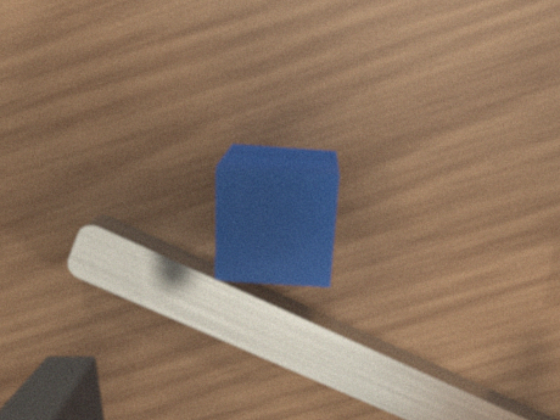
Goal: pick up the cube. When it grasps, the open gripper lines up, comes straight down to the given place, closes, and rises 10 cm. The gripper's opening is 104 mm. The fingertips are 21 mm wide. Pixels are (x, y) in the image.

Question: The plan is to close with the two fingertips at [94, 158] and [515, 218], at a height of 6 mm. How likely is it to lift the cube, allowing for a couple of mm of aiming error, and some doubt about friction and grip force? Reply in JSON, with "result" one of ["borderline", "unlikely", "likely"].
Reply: {"result": "likely"}
